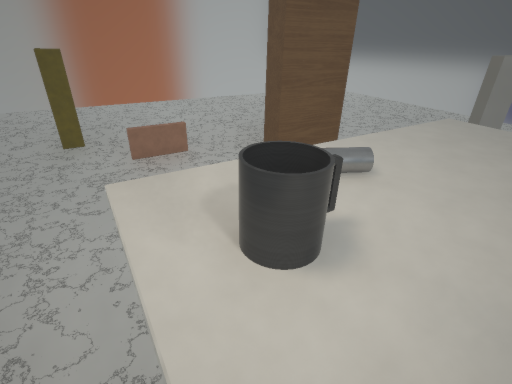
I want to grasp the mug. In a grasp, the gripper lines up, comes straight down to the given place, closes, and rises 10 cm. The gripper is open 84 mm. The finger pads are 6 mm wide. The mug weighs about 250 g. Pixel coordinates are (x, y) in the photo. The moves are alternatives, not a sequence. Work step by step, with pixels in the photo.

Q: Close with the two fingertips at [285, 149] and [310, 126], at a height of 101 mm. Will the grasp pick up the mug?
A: Way in: clear.
Between the pads: nothing. They close 5 mm short of it.
Answer: No

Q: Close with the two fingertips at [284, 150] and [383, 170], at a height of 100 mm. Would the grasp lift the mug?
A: Way in: clear.
Between the pads: nothing. They close 4 mm short of it.
Answer: No.
